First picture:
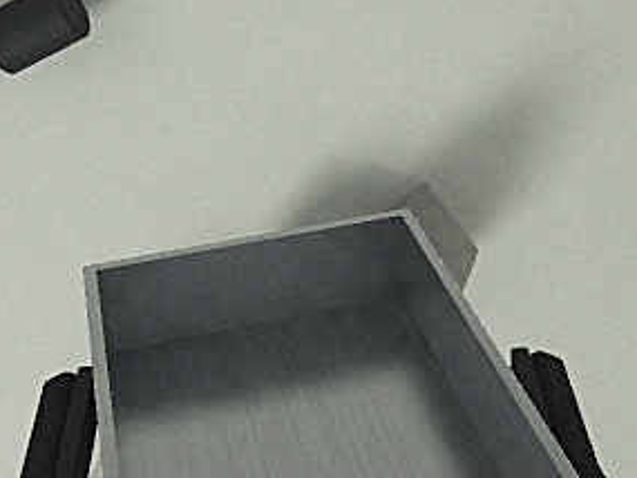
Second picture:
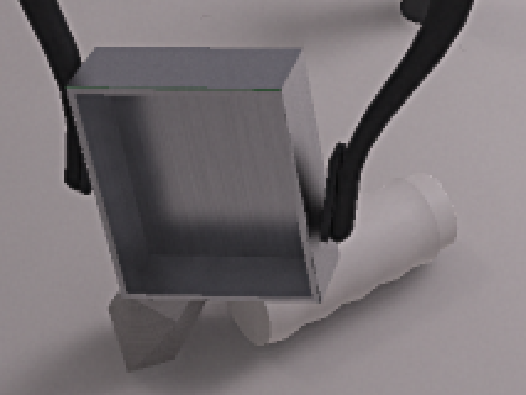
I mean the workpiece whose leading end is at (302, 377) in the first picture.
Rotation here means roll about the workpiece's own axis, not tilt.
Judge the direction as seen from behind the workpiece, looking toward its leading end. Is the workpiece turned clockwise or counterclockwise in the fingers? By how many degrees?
clockwise, 12.8°
